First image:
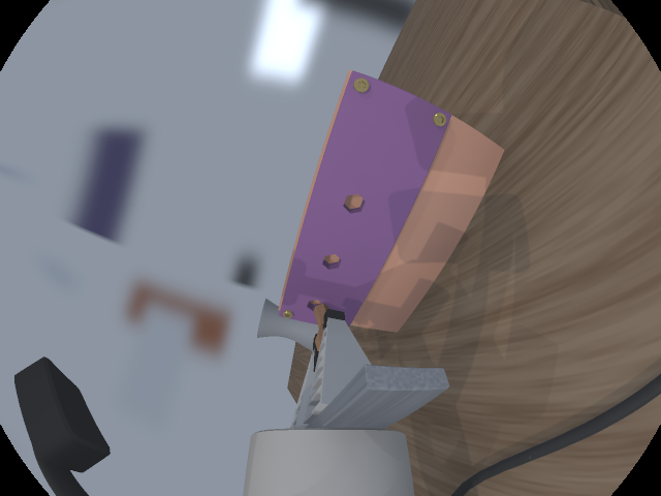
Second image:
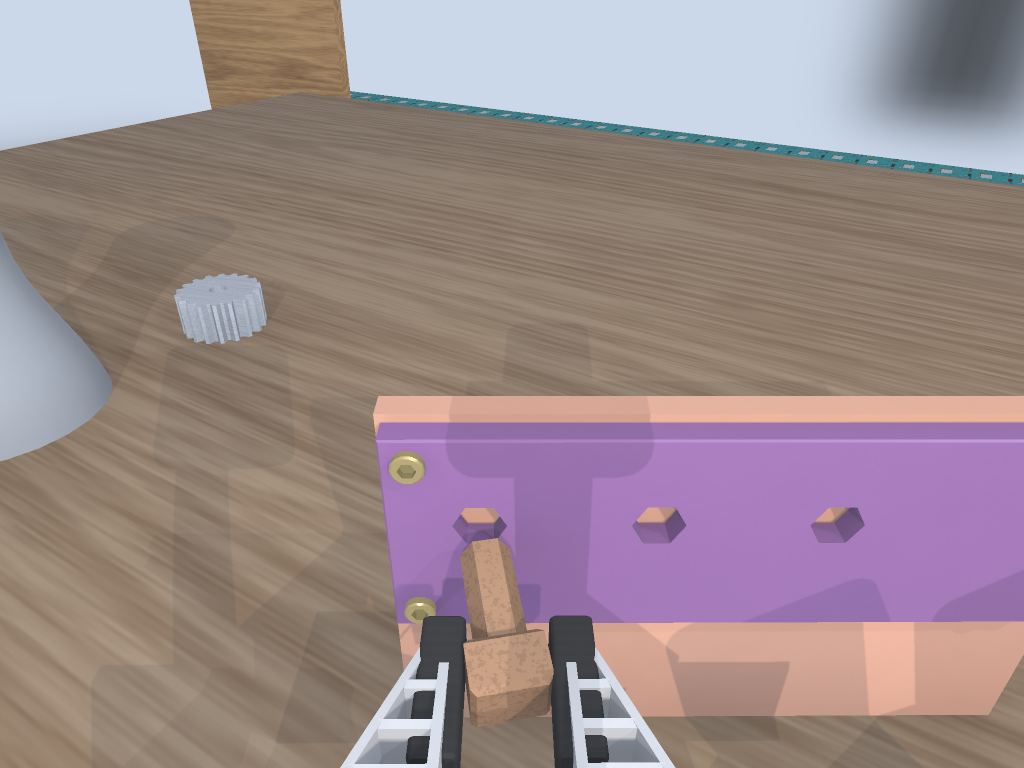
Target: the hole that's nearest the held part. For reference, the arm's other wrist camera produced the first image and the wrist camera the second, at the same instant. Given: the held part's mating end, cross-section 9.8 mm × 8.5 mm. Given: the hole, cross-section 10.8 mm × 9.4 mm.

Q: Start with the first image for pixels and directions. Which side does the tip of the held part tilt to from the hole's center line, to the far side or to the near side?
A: far side
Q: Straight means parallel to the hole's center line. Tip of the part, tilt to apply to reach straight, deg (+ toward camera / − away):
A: 7.2°
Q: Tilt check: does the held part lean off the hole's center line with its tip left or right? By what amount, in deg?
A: 13.6° left
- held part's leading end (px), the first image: (321, 309)
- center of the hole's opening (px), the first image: (315, 305)
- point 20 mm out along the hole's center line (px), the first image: (313, 330)
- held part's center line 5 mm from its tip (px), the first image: (322, 314)
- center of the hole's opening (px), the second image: (479, 526)
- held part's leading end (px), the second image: (485, 552)
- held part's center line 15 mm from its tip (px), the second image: (497, 623)
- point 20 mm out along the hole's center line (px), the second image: (475, 606)
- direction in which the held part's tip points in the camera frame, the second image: [-0.18, -0.67, 0.72]
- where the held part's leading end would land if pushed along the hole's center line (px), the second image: (485, 540)
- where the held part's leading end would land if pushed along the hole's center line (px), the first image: (321, 305)
